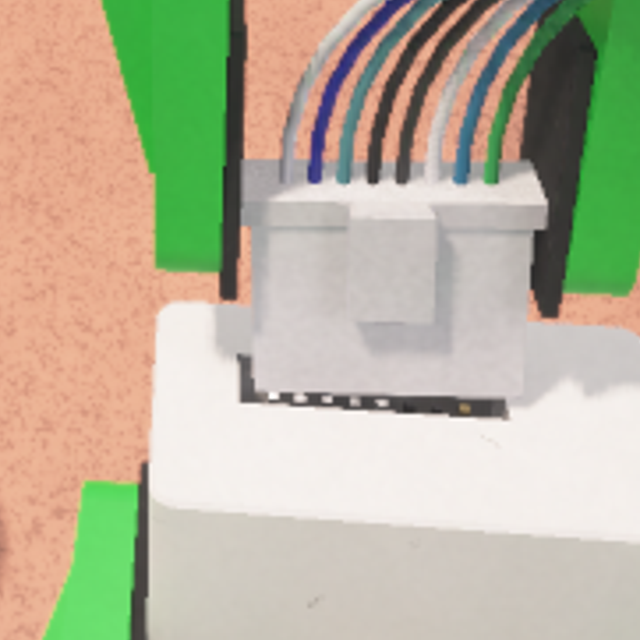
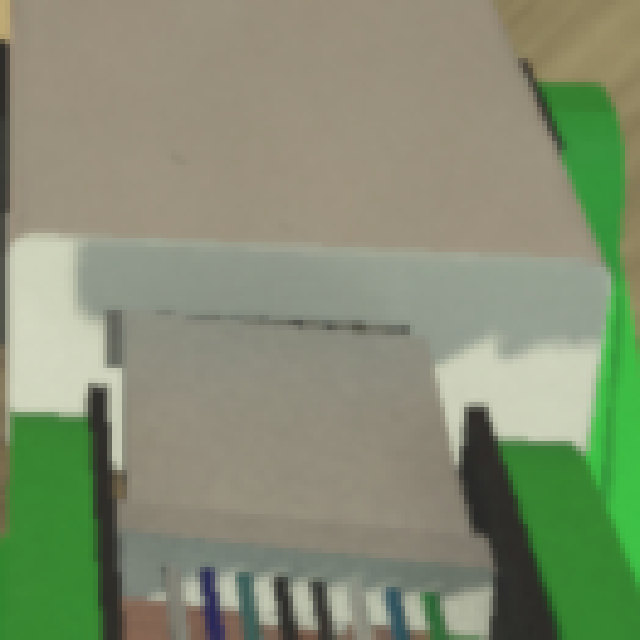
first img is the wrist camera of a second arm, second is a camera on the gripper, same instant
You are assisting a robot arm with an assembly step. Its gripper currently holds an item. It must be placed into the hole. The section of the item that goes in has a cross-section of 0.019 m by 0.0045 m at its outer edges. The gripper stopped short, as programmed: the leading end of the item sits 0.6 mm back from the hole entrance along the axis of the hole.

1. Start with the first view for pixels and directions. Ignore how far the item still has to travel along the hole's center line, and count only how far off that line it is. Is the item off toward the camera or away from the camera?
away from the camera
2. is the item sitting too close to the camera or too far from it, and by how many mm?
too far from the camera, 0.7 mm
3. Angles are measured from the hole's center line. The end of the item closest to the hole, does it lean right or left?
It leans right.
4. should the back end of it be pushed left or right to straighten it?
right
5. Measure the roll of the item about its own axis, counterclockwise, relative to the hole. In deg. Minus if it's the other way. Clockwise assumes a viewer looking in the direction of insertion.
0
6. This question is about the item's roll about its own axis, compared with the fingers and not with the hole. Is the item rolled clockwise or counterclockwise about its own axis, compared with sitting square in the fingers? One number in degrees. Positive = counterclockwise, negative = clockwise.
0
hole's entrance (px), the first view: (369, 386)
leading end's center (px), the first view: (382, 375)
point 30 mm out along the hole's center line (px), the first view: (399, 29)
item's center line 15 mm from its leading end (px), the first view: (386, 204)
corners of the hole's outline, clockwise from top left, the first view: (237, 354), (497, 370), (511, 420), (238, 402)
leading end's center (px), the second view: (271, 348)
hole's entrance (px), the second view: (254, 347)
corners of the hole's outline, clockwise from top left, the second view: (105, 310), (409, 325), (404, 383), (103, 367)
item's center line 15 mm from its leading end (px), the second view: (295, 552)
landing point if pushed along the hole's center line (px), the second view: (270, 341)
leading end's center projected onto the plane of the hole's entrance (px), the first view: (381, 381)
